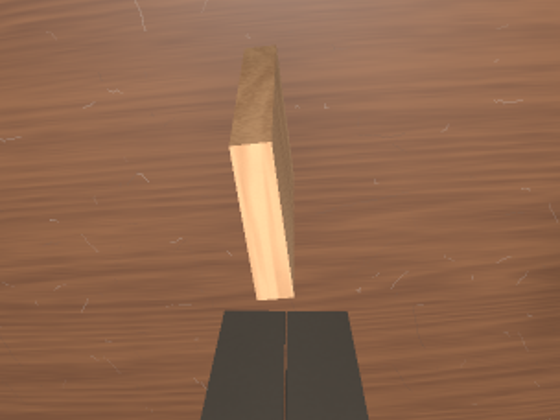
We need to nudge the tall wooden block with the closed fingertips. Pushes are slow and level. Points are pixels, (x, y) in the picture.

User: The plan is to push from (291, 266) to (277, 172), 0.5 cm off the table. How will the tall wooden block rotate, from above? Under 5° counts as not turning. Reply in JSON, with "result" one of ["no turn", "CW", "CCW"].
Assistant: {"result": "no turn"}
